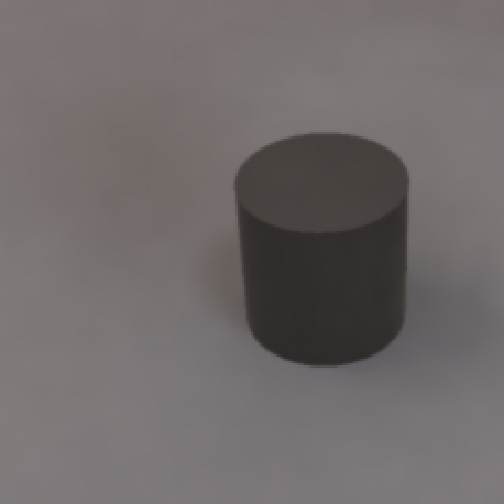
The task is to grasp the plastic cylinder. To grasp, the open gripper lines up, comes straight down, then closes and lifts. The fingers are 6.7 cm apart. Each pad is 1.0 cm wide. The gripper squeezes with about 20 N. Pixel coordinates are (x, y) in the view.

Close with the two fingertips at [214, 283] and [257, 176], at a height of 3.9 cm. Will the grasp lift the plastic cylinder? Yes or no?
No
